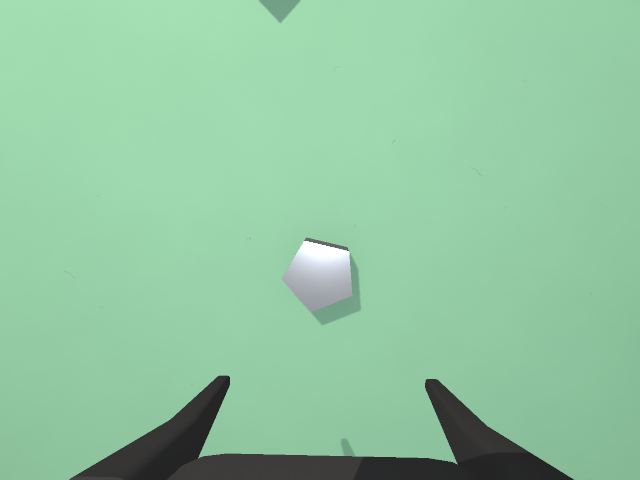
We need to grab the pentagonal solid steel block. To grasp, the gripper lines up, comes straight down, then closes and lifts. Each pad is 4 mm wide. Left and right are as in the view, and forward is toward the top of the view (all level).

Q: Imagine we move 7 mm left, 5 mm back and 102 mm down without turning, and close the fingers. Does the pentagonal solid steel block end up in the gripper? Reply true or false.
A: false

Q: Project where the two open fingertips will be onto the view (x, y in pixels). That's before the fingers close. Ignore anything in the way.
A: (268, 298) and (366, 299)

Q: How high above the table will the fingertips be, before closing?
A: 8 mm
